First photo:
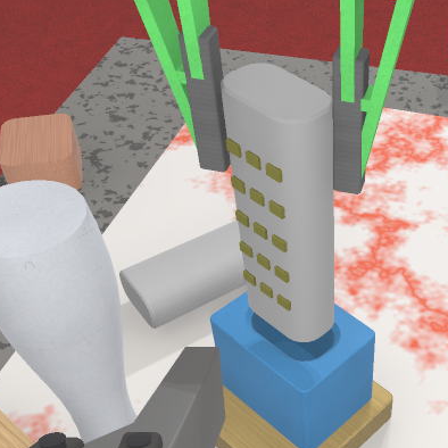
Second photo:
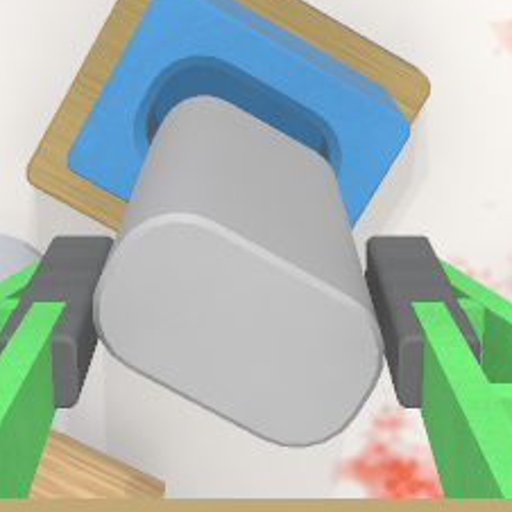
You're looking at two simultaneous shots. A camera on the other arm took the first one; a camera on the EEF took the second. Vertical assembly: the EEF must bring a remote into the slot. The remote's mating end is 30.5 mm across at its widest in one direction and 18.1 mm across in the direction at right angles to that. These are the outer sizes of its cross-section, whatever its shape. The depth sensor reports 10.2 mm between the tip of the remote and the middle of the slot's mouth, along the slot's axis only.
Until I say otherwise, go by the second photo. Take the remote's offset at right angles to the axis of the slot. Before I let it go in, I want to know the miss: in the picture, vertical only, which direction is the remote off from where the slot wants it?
Down
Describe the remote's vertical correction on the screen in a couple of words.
Move it up
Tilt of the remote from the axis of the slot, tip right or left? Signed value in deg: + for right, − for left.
0
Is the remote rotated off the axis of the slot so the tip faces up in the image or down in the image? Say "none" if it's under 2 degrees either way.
none
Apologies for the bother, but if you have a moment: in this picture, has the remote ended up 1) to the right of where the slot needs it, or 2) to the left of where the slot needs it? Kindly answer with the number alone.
1
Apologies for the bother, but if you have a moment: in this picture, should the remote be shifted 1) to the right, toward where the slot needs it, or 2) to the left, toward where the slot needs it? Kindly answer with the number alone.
2
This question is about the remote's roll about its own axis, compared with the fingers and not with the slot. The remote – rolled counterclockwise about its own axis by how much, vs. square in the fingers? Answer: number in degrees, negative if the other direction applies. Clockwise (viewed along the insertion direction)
-30
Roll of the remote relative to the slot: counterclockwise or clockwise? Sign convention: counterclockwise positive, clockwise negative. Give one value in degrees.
0
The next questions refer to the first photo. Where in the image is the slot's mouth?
[292, 325]
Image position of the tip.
[291, 311]
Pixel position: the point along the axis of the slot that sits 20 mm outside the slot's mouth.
[289, 284]
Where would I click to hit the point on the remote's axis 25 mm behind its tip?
[287, 256]
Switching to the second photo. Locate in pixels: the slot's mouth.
[237, 145]
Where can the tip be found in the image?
[243, 174]
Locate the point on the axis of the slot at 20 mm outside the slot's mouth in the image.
[236, 169]
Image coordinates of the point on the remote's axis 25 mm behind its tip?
[242, 210]
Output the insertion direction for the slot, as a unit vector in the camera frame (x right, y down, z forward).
[0.00, -0.27, 0.96]
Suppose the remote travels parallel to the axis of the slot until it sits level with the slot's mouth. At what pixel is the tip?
[243, 162]
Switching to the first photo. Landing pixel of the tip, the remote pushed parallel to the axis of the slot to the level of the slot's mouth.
[292, 331]
